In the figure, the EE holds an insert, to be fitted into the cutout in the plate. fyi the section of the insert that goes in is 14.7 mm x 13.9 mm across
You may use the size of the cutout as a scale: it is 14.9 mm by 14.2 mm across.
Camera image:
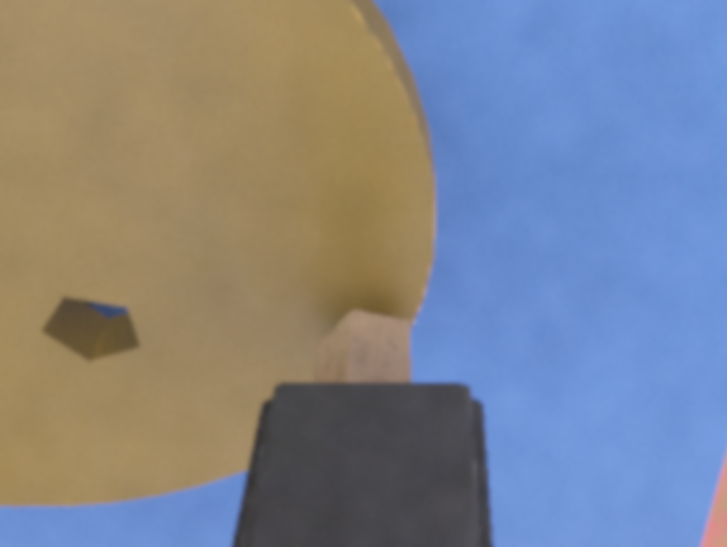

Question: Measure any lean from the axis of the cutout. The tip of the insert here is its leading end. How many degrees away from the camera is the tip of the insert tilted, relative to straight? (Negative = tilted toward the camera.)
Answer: 2°
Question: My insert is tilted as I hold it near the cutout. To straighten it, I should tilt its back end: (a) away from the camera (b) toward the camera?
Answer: a
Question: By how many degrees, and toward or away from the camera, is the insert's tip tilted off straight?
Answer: 2 degrees, away from the camera.
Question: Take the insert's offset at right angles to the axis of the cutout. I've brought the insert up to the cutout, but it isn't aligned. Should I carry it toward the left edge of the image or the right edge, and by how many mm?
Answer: The left edge, 40.8 mm
